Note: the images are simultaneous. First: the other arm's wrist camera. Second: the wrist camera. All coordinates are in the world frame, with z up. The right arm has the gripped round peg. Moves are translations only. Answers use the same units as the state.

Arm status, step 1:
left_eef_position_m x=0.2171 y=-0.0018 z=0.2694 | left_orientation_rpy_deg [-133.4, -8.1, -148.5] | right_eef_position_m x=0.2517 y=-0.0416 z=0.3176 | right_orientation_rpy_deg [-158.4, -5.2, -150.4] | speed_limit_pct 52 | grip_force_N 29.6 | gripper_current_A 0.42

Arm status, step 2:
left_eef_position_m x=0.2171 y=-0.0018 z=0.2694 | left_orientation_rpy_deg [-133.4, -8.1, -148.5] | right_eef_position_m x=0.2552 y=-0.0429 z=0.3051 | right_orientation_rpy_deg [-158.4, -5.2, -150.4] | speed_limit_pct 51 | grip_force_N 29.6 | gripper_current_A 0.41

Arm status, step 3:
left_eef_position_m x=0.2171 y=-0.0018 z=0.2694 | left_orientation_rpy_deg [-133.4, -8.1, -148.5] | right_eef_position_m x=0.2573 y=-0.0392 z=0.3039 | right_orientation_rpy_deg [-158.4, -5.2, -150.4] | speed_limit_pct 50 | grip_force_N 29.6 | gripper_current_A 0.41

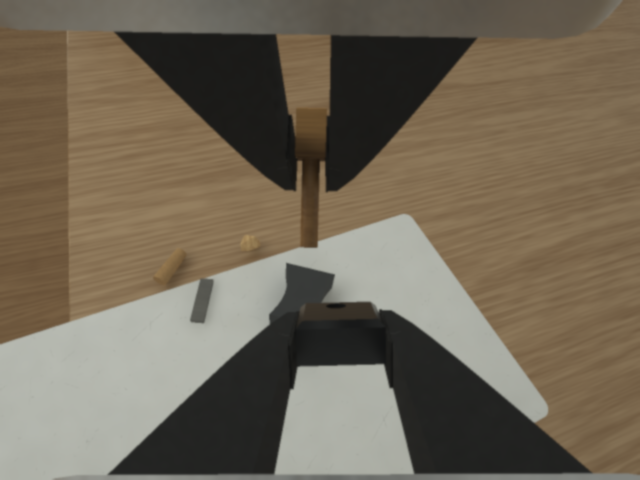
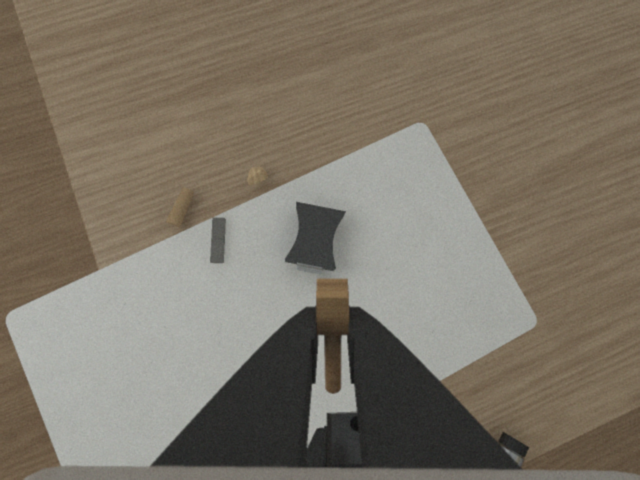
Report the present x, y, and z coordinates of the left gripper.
x=0.2171 y=-0.0018 z=0.2694
